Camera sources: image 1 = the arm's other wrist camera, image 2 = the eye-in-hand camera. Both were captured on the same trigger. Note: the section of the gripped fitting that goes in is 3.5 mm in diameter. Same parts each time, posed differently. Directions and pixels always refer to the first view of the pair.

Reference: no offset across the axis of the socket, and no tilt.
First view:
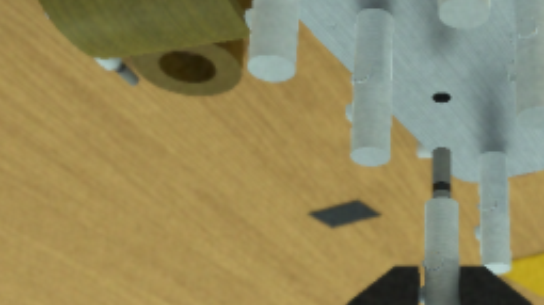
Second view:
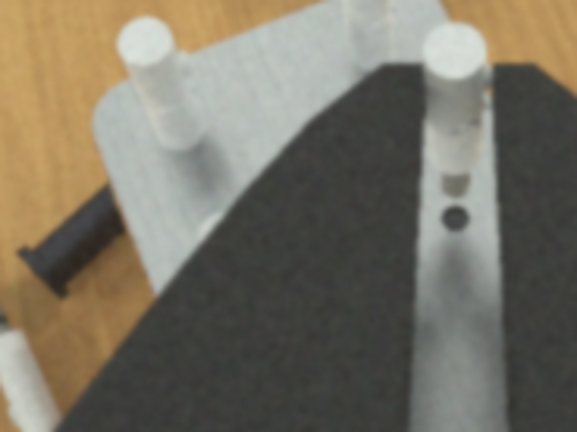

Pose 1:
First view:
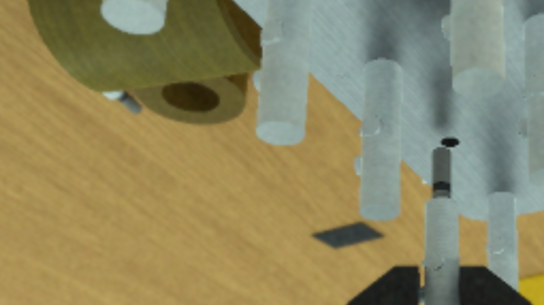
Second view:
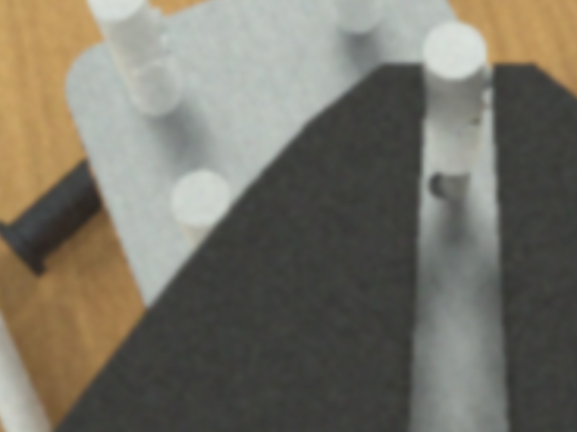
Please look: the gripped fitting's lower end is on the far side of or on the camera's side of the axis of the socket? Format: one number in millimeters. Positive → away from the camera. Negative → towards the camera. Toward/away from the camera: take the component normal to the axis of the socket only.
-1.1
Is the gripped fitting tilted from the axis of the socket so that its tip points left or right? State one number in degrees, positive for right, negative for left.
0
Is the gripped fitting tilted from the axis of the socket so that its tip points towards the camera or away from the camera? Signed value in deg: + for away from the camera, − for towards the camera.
0
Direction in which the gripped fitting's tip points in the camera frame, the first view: [0.00, -0.93, 0.36]
